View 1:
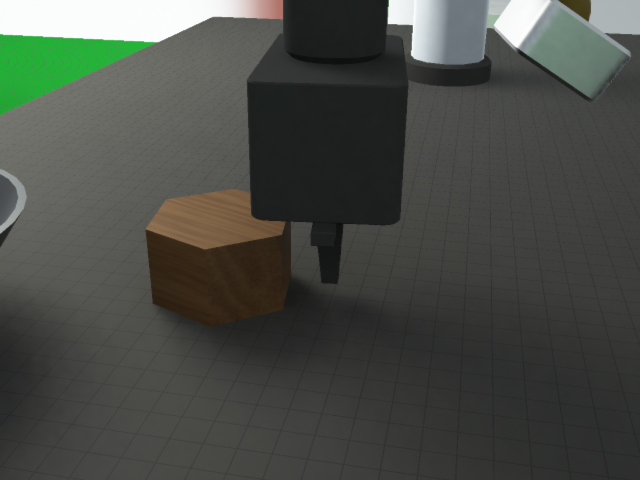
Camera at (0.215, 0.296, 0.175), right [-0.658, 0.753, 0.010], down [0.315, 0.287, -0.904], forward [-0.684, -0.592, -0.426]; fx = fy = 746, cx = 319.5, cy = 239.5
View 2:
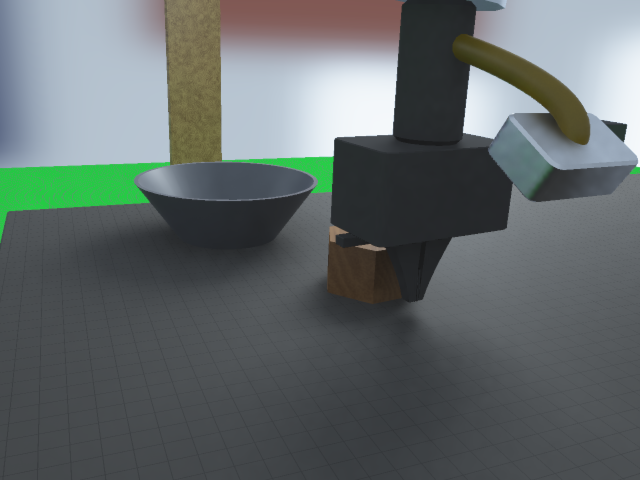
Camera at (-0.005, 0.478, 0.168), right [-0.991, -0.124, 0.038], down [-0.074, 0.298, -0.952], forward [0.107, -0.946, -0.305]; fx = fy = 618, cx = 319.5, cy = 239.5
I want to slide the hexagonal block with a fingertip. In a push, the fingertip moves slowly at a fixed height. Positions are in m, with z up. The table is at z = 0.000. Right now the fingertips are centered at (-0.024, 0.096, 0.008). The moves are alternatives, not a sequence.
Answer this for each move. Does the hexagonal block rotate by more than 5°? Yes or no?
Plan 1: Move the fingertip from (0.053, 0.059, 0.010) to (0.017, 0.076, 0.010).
Yes
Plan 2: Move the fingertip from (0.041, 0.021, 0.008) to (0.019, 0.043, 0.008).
No
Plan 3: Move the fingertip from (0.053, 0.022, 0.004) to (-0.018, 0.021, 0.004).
Yes
